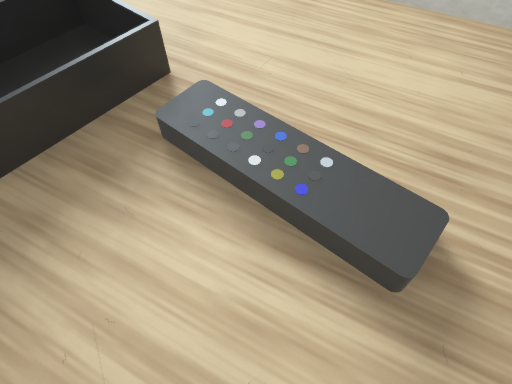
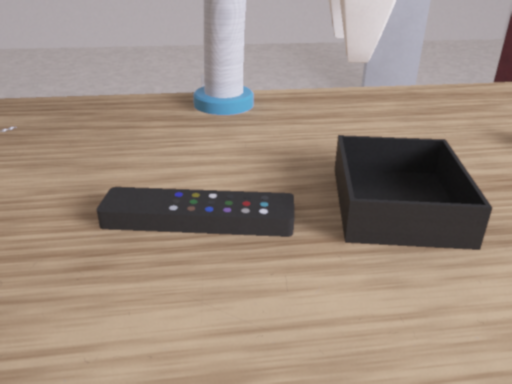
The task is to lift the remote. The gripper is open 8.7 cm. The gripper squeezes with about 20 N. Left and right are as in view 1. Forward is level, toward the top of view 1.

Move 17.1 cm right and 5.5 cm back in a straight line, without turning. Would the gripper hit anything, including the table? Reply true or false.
false
